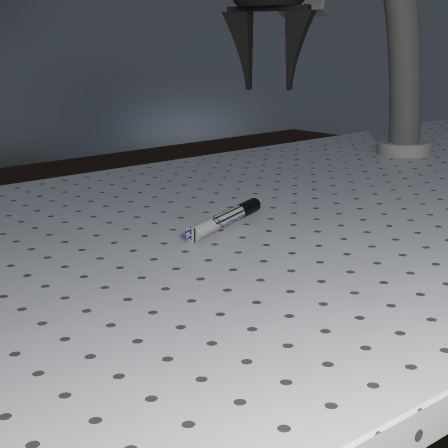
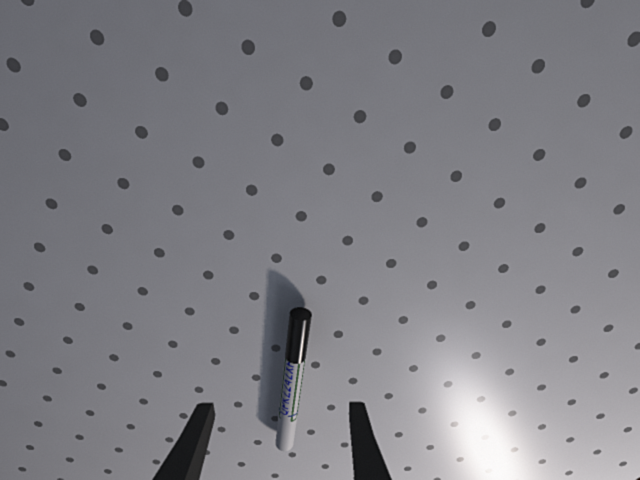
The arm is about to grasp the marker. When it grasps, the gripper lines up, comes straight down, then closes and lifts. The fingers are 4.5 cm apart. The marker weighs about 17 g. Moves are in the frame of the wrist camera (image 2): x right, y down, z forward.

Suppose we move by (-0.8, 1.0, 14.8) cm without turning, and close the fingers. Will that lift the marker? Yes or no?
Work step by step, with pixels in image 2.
Open fingertips: (262, 328) and (322, 328)
Their height above the table: 0.4 cm
Way in: clear.
The fingers overlap it by 1.2 cm from their tips.
Width at the pads: 1.6 cm
Once gripped, the pads press on it head-on.
Weight: about 17 g
Center of mass: (291, 384), 5.3 cm horizontally from the middle of where it's gripped
The pads can hold that.
Answer: Yes

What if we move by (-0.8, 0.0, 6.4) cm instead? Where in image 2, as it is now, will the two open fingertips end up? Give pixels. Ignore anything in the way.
(235, 349) and (323, 349)

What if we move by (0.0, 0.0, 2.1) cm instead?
(230, 383) and (344, 382)

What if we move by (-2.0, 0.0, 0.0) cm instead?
(153, 408) and (288, 407)

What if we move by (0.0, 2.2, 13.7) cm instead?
(270, 349) and (333, 349)

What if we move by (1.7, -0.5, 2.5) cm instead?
(274, 366) and (385, 365)

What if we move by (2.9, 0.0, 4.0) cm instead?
(306, 366) and (407, 365)

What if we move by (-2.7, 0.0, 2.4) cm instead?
(165, 380) and (277, 379)

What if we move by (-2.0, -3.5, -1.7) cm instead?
(128, 313) and (285, 313)
